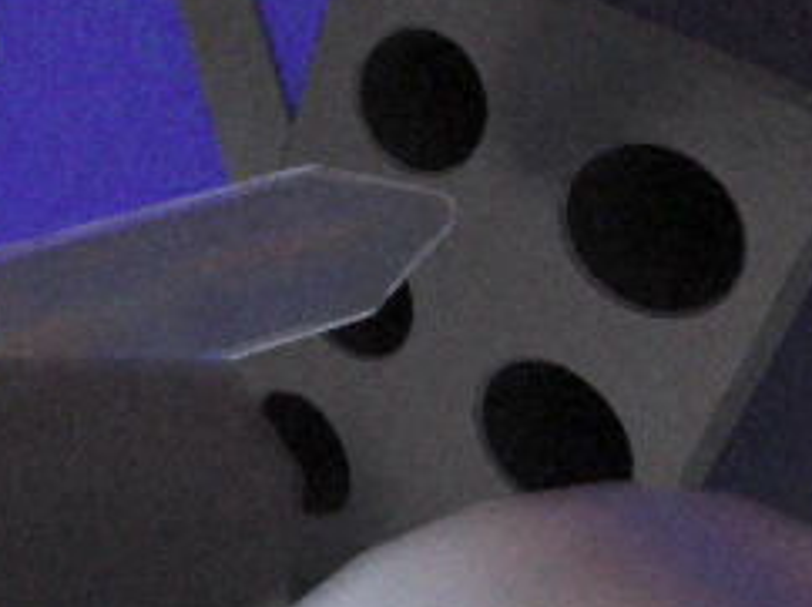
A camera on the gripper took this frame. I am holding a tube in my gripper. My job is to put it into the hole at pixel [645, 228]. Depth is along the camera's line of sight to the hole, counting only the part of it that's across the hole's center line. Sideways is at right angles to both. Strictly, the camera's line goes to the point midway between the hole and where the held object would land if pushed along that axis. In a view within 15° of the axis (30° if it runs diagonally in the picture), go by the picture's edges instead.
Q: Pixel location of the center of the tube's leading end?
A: (442, 208)
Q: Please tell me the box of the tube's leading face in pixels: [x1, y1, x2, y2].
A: [427, 190, 458, 227]
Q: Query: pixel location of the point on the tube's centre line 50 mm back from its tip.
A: (85, 313)
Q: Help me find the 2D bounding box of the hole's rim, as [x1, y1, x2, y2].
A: [562, 145, 739, 313]
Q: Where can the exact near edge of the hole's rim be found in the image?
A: (730, 206)
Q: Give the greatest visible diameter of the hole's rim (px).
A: 190 px
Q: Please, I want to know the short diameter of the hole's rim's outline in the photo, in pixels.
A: 153 px
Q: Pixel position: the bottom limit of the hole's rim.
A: (685, 311)
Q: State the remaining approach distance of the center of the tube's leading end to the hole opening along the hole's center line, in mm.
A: 11 mm
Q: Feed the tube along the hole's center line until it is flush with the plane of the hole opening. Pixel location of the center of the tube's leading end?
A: (505, 191)
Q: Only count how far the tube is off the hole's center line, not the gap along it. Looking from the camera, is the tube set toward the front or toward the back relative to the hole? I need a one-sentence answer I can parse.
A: It is set toward the back.
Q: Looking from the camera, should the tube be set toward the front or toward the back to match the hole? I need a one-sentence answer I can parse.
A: It should be set toward the front.
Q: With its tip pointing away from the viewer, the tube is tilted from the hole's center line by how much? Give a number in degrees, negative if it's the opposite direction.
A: -8
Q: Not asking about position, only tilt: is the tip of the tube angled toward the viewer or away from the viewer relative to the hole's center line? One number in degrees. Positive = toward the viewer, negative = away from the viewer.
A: +8
